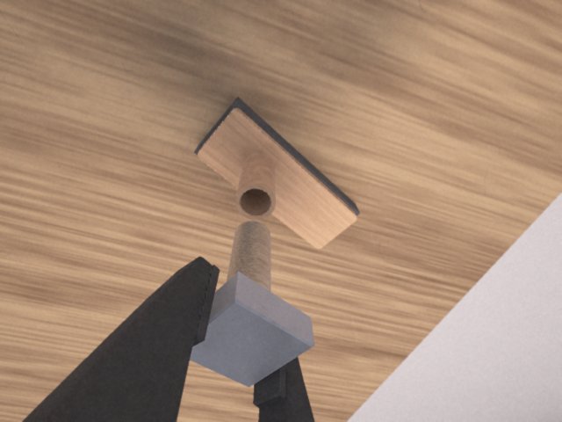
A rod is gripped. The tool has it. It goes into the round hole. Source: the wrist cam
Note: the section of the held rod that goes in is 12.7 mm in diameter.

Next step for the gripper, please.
It's lined up and straight, so push it straight in.
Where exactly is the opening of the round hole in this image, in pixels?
[255, 203]
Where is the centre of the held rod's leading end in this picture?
[252, 235]
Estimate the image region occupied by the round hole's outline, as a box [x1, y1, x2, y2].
[239, 189, 271, 216]
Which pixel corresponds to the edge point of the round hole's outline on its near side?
[256, 189]
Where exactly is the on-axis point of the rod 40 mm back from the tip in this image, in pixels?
[244, 337]
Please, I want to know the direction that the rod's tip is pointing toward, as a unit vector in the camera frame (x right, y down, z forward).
[-0.02, -0.52, 0.86]
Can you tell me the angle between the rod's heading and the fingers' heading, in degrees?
1°
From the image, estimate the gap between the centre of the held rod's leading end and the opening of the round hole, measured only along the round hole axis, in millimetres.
22.9 mm
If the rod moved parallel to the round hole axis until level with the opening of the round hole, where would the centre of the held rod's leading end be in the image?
[255, 203]
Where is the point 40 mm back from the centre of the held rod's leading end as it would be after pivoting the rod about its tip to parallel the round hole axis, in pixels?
[243, 337]
